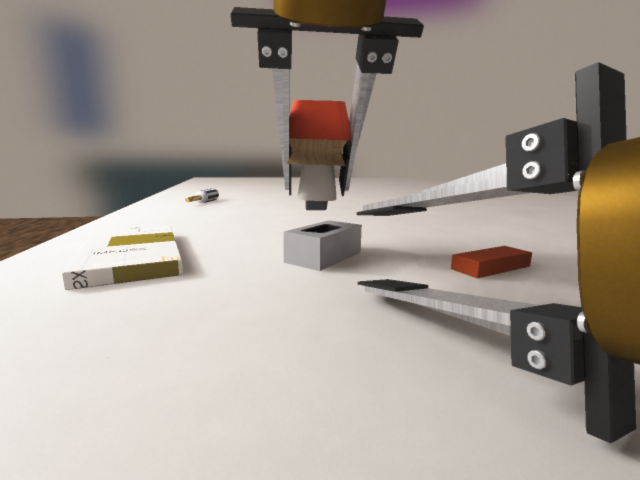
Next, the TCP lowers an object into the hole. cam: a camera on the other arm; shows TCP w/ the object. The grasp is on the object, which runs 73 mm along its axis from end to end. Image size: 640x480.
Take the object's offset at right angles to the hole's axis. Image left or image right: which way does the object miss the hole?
Image left
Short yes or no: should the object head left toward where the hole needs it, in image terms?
No
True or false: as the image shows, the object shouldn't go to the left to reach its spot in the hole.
True
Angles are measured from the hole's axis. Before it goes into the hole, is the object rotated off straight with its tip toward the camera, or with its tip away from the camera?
It's rotated with its tip away from the camera.
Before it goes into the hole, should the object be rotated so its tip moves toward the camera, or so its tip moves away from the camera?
It should be rotated so its tip moves toward the camera.
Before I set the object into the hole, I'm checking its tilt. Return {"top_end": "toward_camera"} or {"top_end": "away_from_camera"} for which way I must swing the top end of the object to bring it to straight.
{"top_end": "away_from_camera"}
